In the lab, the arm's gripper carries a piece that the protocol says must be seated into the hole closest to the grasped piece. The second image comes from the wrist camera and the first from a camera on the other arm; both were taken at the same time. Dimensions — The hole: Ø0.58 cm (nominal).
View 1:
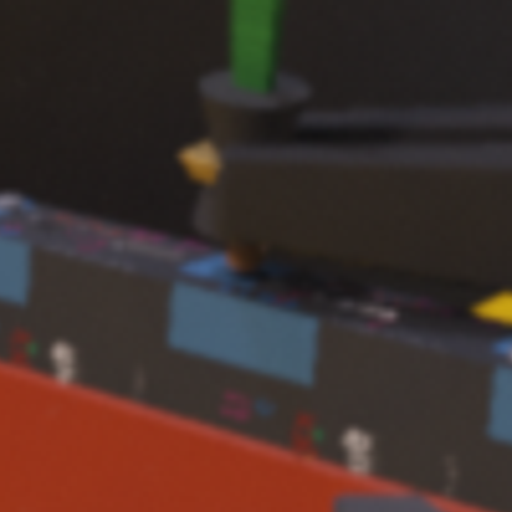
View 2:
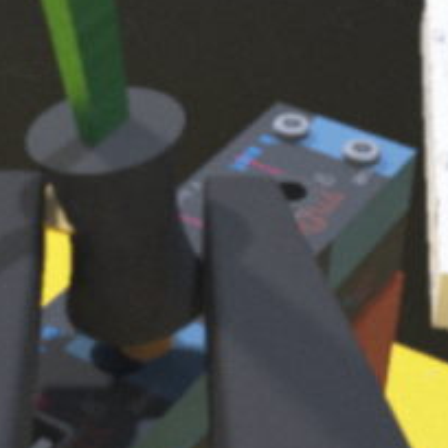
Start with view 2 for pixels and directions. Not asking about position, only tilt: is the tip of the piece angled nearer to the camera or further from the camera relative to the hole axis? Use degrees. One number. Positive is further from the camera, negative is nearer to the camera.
-2
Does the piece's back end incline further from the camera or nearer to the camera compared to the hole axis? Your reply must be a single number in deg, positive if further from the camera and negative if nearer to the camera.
+2
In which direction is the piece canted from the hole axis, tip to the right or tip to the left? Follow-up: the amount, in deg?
right, 10°
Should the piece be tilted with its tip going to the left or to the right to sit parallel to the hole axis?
left
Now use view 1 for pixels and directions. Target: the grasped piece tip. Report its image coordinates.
(245, 262)
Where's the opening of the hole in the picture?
(250, 275)
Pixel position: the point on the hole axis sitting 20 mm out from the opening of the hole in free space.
(261, 140)
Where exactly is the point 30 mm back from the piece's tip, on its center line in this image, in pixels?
(255, 69)
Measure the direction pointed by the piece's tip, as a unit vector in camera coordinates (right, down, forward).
[-0.04, 0.95, 0.32]
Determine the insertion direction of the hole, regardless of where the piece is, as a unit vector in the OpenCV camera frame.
[-0.07, 0.99, 0.14]
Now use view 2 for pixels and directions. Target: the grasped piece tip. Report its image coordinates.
(147, 343)
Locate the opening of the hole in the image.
(119, 355)
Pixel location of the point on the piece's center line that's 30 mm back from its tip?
(100, 105)
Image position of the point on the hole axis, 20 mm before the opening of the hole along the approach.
(121, 204)
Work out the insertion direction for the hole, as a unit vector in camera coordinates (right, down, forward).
[0.00, 0.85, 0.52]
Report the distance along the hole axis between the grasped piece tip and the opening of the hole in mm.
1.1 mm
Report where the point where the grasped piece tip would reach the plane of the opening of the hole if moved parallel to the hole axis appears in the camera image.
(147, 350)
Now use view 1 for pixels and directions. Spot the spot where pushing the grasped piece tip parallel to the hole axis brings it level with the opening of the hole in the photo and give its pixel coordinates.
(244, 269)
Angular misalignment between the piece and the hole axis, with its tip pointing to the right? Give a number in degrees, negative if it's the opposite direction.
+1
